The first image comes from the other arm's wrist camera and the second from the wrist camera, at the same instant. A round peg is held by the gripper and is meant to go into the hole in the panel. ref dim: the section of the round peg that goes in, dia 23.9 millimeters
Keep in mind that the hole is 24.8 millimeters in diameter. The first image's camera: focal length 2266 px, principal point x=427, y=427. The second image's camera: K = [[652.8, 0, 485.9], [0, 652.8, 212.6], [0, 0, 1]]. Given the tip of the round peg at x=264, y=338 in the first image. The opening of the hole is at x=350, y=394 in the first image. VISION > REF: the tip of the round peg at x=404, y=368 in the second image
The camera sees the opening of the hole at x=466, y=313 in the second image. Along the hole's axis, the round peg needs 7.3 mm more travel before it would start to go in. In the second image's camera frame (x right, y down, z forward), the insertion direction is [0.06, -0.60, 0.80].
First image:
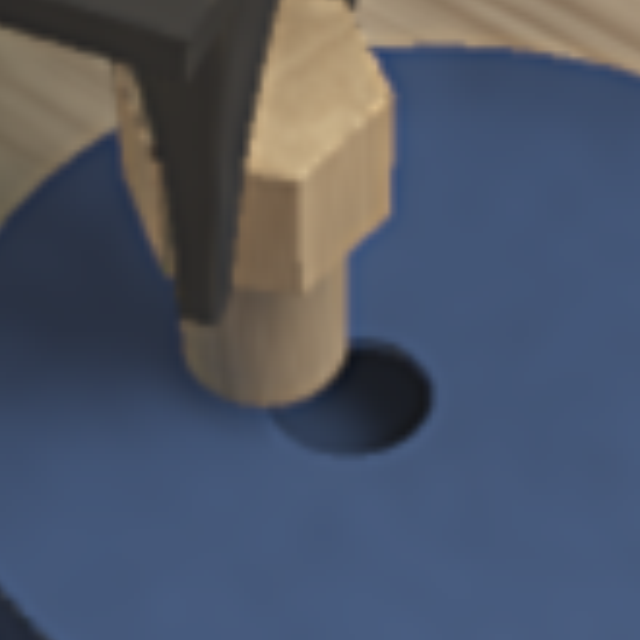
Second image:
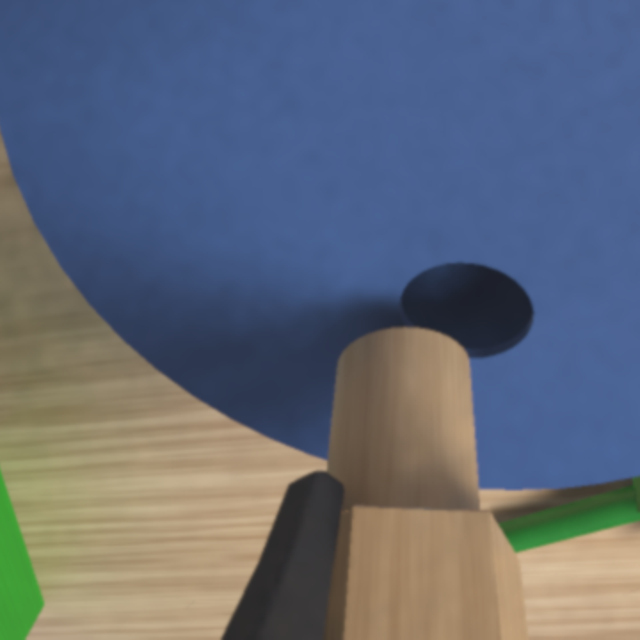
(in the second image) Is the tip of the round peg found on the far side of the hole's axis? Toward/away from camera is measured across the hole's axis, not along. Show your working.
The second image: tip at x=404, y=368, hole at x=466, y=313
The first image: tip at x=264, y=338, hole at x=350, y=394
Let g be the gap along the axis, d the offset away from the second image's camera, and s the offset to the right in the second image
s ≈ -9.5 mm
In the second image it looks 11.2 mm out along the axis: 0.72 g + 0.69 d + 0.04 s = 11.2
In the first image it looks 8.4 mm out along the axis: 0.7 g - 0.31 d - 0.65 s = 8.4
Solving: g = 7.3 mm, d = 9.2 mm
Answer: yes

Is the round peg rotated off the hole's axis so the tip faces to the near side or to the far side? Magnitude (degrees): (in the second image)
3° to the near side

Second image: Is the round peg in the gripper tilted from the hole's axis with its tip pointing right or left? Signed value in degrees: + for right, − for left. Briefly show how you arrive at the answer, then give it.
Tip at x=404, y=368
30 mm back along its center line: x=401, y=539
If it were straight, that would be at x=370, y=531
The difference has a component of 31.4 px right
At about 6.82 px/mm, that's 31.4 / 6.82 = 4.6 mm
Its rear end leans asin(4.6 / 30) = 9° that way, so its tip points left
Answer: -9

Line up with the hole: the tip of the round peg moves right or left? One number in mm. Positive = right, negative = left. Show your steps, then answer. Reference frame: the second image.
Tip at x=404, y=368, hole at x=466, y=313
Gap along the axis ≈ 7.3 mm
Pushed straight in, it lands at x=410, y=338
Its miss has a component of 50.9 px left
Scale that way ≈ 5.34 px/mm
Offset = 50.9 / 5.34 = 9.5 mm
Answer: +9.5

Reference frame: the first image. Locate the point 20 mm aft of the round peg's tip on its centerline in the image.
x=260, y=253

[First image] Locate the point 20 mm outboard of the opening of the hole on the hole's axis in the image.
x=348, y=295

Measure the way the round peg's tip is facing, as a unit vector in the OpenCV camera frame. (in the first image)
[-0.03, 0.56, 0.83]

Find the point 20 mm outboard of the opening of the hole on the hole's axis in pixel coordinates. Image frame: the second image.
x=455, y=404

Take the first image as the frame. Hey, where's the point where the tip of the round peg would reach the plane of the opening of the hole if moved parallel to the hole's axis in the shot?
x=266, y=374

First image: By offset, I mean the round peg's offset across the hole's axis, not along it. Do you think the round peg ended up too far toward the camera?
No

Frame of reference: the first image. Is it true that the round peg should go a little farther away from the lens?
No
